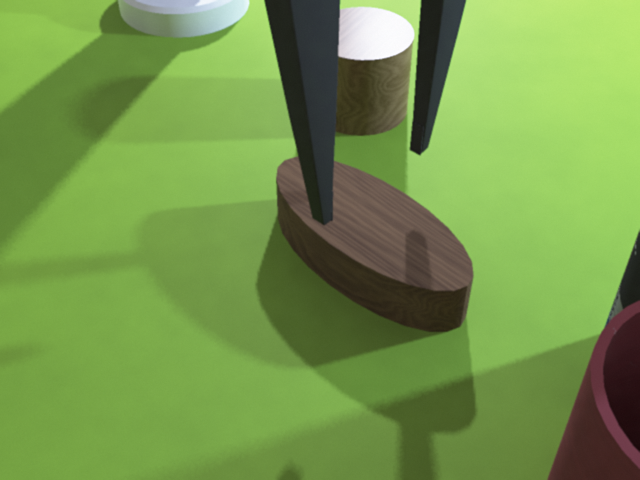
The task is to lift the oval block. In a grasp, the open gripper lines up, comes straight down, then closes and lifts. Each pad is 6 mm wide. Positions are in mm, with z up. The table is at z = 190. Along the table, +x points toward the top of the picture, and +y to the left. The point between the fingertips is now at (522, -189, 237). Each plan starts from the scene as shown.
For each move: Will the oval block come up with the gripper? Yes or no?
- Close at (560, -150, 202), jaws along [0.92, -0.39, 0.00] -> No
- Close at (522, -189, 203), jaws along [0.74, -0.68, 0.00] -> Yes
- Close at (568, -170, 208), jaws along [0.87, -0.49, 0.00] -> No
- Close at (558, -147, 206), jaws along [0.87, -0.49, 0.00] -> No
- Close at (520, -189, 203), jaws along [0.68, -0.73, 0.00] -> Yes
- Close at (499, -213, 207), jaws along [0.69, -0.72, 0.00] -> Yes
